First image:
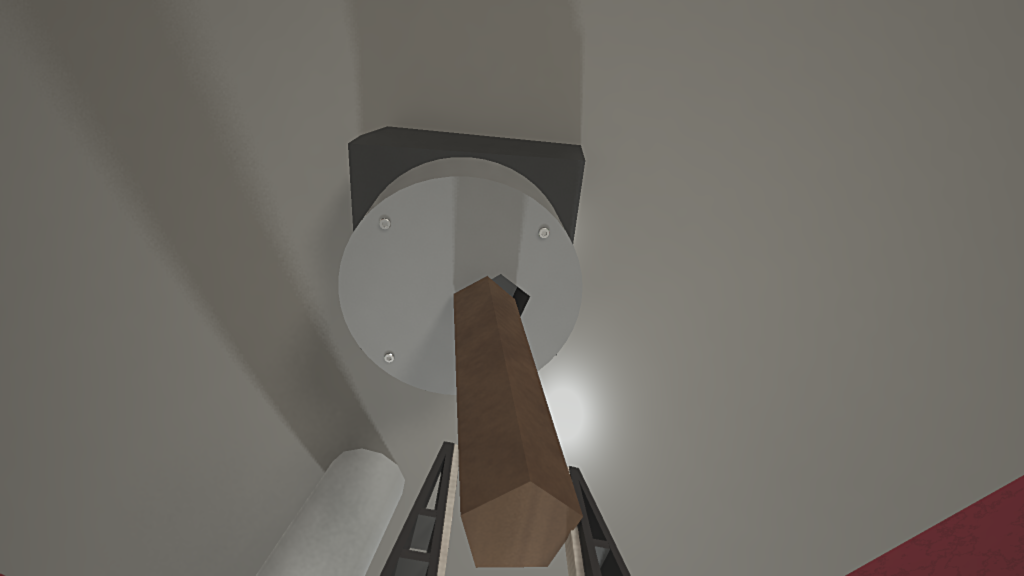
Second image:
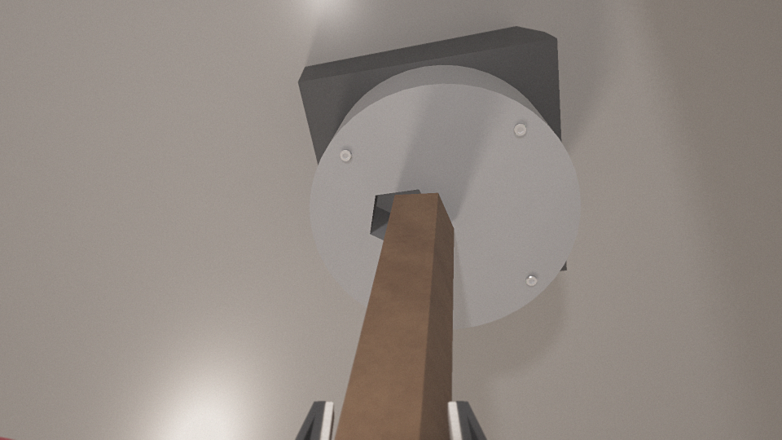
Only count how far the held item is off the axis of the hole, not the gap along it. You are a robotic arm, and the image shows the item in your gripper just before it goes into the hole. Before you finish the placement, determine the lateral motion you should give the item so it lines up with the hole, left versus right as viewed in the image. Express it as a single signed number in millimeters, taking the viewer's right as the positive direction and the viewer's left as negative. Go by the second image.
-6.9 mm
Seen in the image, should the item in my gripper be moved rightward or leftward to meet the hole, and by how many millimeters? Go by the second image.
Leftward, 6.9 mm
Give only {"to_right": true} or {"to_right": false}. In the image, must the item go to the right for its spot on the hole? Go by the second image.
{"to_right": false}
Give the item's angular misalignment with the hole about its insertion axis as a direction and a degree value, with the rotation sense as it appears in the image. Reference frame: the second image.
clockwise 4 deg
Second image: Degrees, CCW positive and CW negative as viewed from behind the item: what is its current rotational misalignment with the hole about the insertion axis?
-4°
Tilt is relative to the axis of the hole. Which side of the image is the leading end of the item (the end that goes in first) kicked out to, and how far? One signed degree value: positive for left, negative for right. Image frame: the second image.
-2°
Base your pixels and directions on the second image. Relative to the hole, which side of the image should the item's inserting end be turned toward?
Left
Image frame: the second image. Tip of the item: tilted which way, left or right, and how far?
2° to the right
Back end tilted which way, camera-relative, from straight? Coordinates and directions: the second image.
Away from the camera.
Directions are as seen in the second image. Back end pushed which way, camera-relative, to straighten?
Toward the camera.
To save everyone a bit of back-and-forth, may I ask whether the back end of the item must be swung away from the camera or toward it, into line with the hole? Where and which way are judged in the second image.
Toward
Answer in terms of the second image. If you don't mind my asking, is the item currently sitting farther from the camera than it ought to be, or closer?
closer
